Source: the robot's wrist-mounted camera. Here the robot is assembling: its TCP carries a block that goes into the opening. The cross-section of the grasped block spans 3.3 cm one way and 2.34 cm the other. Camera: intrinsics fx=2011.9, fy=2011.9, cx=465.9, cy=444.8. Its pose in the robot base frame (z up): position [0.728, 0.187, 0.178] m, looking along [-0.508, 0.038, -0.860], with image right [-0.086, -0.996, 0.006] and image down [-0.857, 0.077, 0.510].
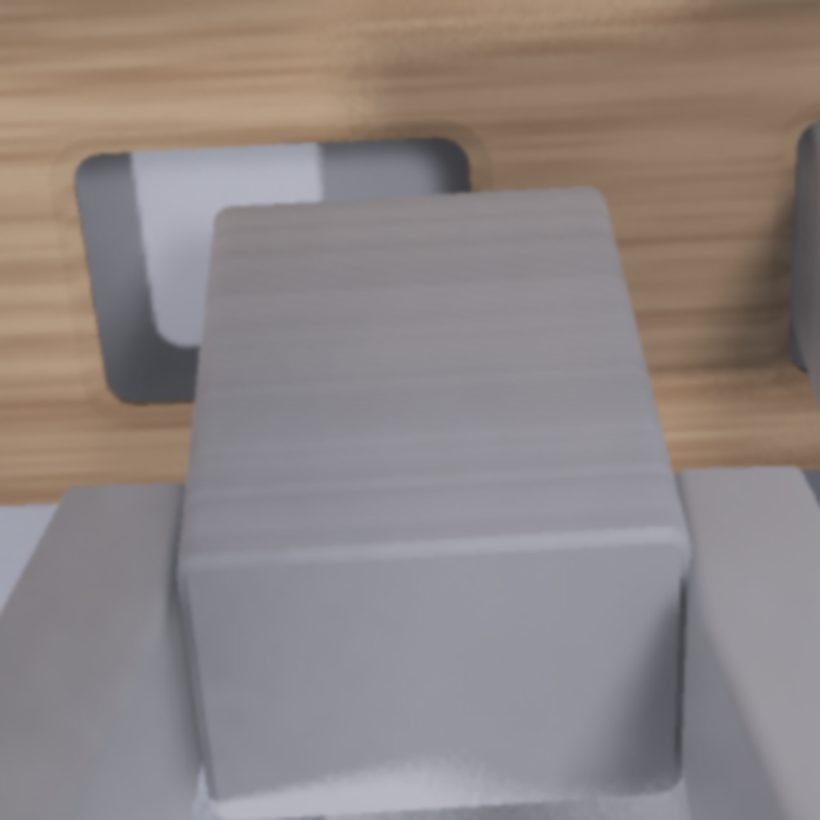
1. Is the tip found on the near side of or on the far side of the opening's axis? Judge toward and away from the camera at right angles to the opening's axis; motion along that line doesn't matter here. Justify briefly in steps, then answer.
Tip at (415, 312), opening at (281, 280)
Gap along the axis ≈ 8.9 mm
Pushed straight in, it lands at (416, 268)
Its miss has a component of 25.7 px to the near side
Scale that way ≈ 9.9 px/mm
Offset = 25.7 / 9.9 = 2.6 mm
Final answer: near side

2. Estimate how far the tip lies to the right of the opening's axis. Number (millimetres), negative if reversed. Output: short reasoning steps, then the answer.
Tip at (415, 312), opening at (281, 280)
Gap along the axis ≈ 8.9 mm
Pushed straight in, it lands at (416, 268)
Its miss has a component of 133.4 px right
Scale that way ≈ 11.0 px/mm
Offset = 133.4 / 11.0 = 12.1 mm
Final answer: 12.1

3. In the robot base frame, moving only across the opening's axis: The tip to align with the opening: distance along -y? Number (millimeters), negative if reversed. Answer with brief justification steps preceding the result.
Move right ≈ -12.1 mm, along [-0.20, -0.98, 0.00]
Move to the far side ≈ 2.6 mm, along [-0.98, 0.20, 0.00]
y: -12.1 × -0.98 + 2.6 × 0.2 = 12.4 mm
Final answer: -12.4

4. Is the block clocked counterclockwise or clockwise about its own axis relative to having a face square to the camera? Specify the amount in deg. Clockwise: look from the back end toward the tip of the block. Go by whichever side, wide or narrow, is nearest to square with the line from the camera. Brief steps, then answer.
Across its tip, its midline runs from (234, 323) to (595, 302)
Square to the camera, that would run from (234, 325) to (595, 300)
So it's rolled about 1° clockwise
Final answer: clockwise, 1°

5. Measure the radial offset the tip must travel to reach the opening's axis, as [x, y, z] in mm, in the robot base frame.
[-0.1, 12.4, 0.0]

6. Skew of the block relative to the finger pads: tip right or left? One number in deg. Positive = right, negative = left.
-3

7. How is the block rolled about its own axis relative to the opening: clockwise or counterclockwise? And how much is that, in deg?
clockwise, 1°

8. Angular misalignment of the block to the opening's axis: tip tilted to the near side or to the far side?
near side

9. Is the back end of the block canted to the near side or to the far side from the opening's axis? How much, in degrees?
far side, 3°

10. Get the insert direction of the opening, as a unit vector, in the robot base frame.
[0.00, 0.00, -1.00]
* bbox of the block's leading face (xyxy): [221, 190, 596, 428]
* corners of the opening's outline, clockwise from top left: (67, 158), (468, 139), (481, 394), (108, 411)
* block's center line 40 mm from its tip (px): (434, 596)
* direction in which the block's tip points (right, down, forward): [-0.06, -0.55, 0.83]
